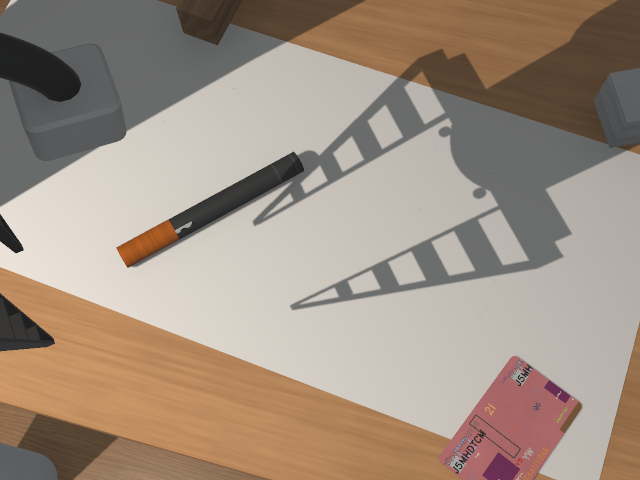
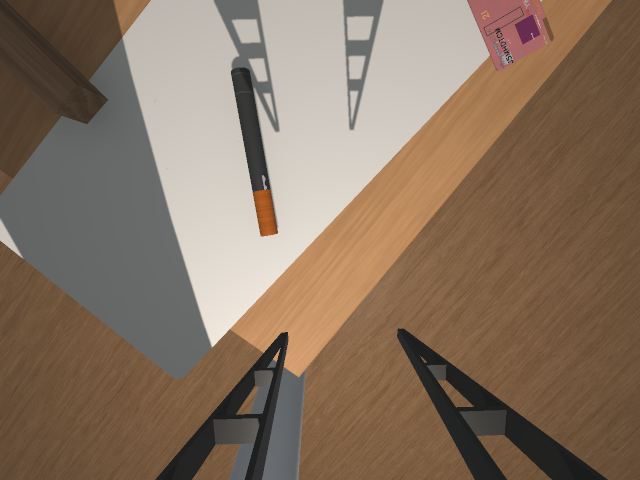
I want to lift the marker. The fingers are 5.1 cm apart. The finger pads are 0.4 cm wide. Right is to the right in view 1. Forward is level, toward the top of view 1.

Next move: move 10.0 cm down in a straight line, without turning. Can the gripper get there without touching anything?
Yes.
